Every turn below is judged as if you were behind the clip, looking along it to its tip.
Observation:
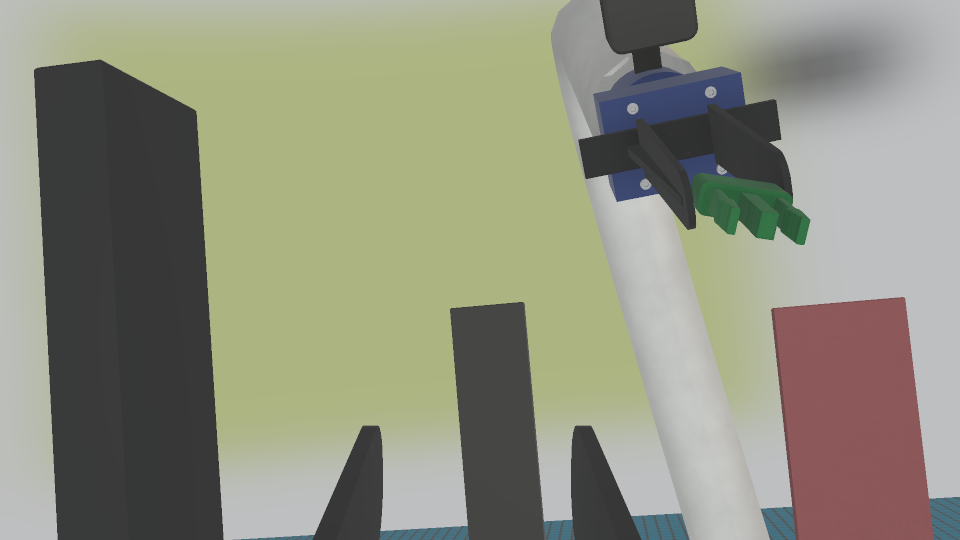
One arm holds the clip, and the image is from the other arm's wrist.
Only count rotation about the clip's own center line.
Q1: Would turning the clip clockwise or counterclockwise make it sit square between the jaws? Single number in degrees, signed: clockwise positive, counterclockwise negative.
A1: +20

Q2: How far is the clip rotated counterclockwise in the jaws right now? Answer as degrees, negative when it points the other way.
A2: +20
